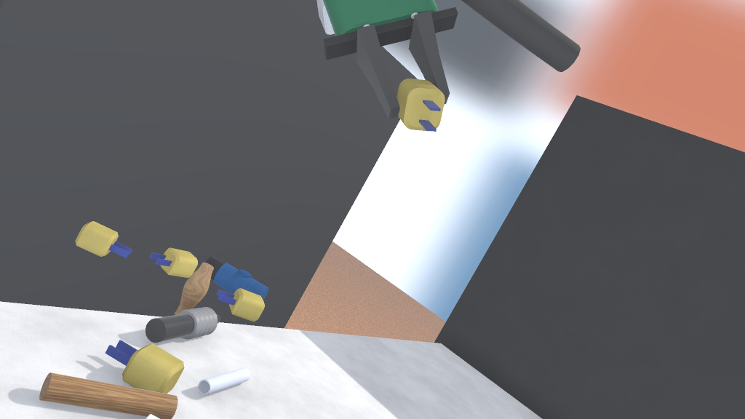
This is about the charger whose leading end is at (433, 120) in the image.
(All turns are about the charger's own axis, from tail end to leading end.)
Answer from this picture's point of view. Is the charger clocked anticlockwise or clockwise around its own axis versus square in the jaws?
Clockwise
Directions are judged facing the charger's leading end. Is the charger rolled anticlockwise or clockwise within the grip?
Clockwise
